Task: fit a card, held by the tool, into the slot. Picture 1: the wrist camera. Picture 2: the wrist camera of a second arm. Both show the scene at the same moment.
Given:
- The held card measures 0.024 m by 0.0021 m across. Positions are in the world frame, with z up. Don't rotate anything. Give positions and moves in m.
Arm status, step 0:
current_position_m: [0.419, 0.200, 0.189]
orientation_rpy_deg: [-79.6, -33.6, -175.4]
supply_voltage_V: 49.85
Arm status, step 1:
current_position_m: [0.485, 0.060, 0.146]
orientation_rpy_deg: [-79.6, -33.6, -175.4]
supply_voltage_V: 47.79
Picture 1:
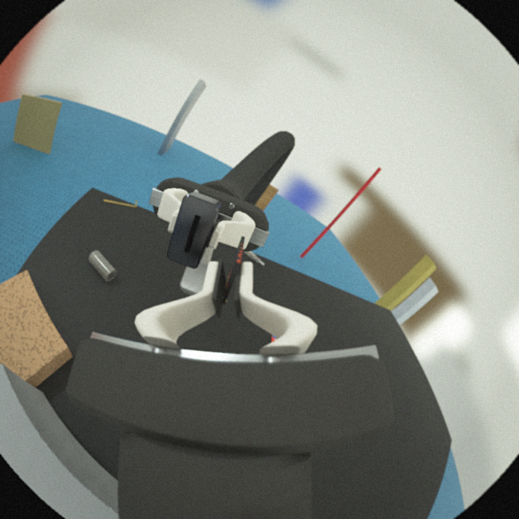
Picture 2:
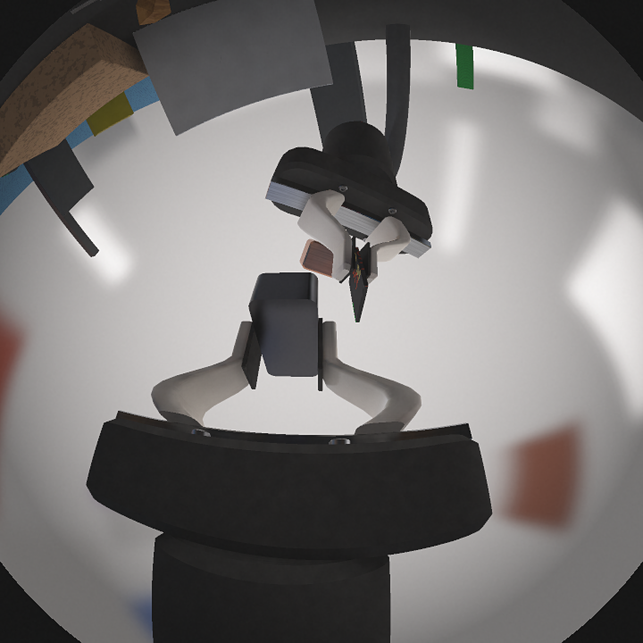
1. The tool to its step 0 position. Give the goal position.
[0.419, 0.200, 0.189]
